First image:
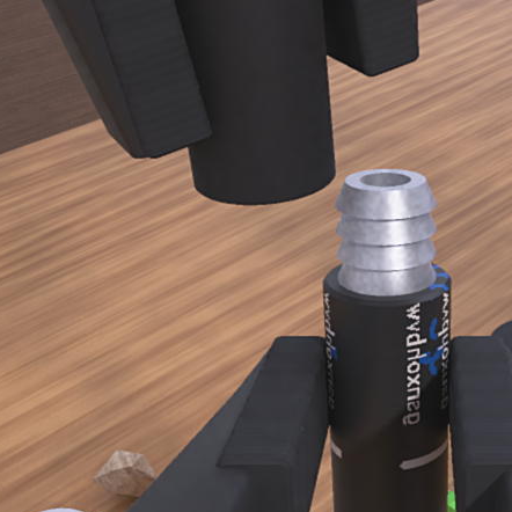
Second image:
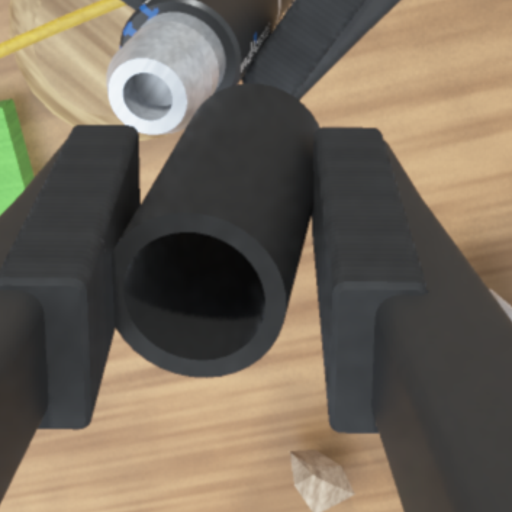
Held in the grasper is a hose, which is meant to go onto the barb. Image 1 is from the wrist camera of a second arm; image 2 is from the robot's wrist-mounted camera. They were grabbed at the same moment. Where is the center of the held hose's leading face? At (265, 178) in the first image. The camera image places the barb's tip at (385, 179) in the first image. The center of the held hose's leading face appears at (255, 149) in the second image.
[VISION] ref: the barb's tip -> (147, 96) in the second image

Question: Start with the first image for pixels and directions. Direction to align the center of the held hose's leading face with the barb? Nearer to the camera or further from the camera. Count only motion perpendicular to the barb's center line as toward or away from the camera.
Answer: Further
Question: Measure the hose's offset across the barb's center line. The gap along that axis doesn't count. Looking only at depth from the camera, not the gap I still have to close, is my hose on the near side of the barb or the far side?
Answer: It's on the near side.
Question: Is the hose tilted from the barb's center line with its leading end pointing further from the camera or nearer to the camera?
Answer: Further
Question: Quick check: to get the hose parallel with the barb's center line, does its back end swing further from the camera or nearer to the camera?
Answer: Further
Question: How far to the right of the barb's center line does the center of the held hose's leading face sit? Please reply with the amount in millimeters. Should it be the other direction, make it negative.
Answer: -16
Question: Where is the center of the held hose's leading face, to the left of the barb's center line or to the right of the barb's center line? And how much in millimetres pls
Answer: 16 mm left
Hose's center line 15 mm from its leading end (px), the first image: (251, 63)
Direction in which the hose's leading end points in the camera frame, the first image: [0.03, 0.85, 0.53]
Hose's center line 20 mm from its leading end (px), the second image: (228, 215)
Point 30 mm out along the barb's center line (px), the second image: (60, 204)
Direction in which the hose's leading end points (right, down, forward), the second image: [0.16, -0.33, 0.93]
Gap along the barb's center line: 1 mm
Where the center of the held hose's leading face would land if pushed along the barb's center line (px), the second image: (257, 146)
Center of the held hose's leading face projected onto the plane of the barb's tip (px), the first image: (266, 186)
